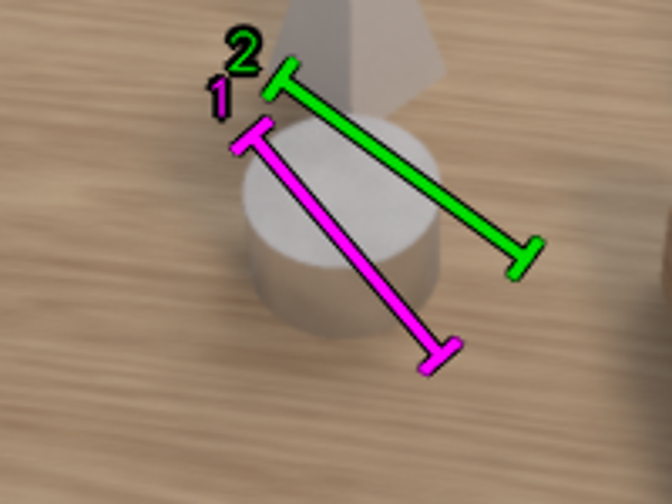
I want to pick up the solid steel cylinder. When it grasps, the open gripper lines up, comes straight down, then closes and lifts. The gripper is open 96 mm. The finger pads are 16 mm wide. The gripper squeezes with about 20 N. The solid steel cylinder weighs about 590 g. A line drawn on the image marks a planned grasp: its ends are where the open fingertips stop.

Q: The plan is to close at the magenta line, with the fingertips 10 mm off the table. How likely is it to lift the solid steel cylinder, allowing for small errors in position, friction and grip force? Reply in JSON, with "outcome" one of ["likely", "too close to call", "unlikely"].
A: {"outcome": "likely"}
